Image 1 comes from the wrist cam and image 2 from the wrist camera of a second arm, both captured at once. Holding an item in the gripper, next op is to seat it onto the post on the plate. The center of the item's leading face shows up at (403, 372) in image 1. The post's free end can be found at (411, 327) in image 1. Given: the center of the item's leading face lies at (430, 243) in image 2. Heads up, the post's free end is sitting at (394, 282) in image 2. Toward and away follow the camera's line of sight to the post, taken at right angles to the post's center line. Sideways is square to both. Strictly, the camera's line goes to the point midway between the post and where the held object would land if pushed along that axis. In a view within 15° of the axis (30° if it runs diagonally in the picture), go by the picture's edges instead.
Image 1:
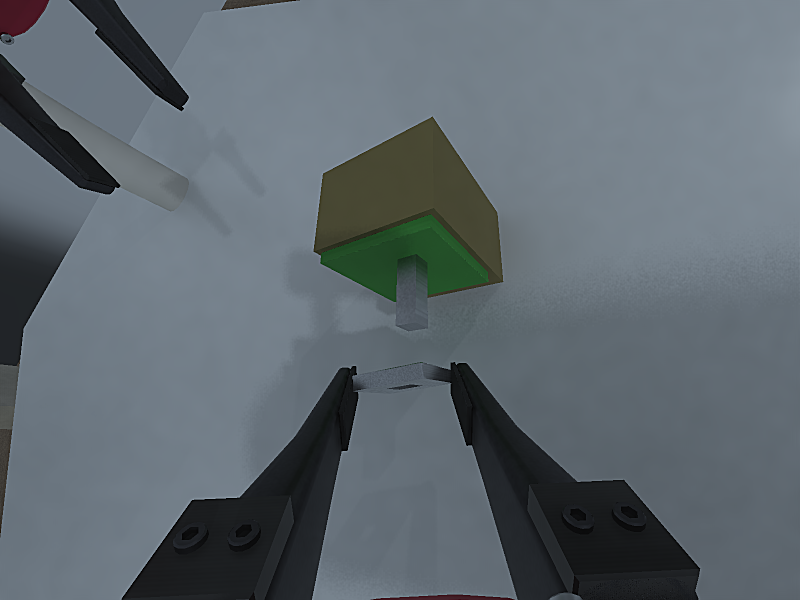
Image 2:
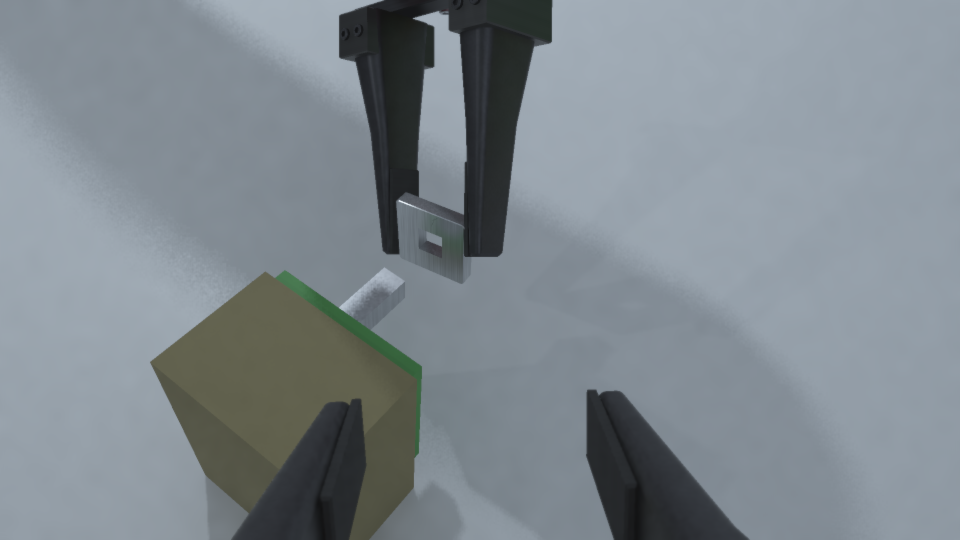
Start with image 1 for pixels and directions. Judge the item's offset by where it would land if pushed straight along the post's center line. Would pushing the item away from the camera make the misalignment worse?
No

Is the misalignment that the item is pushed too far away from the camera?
No

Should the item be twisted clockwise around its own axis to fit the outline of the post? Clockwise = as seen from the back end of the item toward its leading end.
no

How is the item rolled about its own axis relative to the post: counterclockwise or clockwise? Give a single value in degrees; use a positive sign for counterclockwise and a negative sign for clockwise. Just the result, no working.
-6

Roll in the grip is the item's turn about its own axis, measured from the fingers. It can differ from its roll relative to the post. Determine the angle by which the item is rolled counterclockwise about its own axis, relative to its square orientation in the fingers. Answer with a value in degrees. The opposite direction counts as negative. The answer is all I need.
27

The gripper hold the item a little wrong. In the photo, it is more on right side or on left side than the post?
Left side

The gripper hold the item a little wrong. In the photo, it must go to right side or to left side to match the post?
Right side

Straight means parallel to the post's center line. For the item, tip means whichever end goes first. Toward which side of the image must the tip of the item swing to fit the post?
Right

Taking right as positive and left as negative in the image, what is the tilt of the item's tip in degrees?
-8°
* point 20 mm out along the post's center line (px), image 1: (411, 375)
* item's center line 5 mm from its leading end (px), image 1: (404, 385)
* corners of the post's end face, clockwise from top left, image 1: (395, 325), (415, 322), (427, 328), (408, 331)
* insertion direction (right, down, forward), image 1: [0.02, -0.94, 0.34]
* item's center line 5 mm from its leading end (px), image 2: (437, 235)
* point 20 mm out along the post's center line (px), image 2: (429, 250)
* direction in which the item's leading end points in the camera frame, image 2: [-0.50, 0.59, -0.64]
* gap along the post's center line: 19.5 mm
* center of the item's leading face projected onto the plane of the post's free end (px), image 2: (395, 274)
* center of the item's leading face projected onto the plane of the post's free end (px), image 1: (404, 324)

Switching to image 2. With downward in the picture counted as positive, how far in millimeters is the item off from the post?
-2.0 mm

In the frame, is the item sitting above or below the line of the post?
Above
